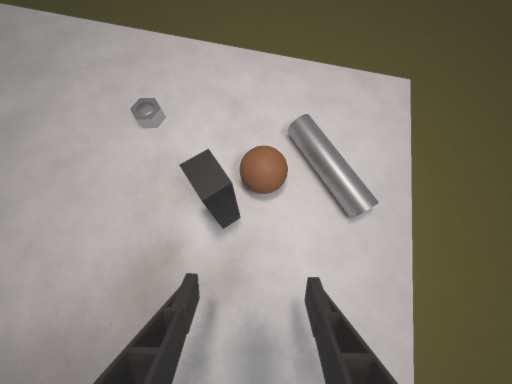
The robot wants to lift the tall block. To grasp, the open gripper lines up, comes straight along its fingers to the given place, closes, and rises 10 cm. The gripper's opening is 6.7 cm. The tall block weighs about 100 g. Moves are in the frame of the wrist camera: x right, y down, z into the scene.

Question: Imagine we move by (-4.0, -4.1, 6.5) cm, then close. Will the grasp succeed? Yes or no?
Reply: No
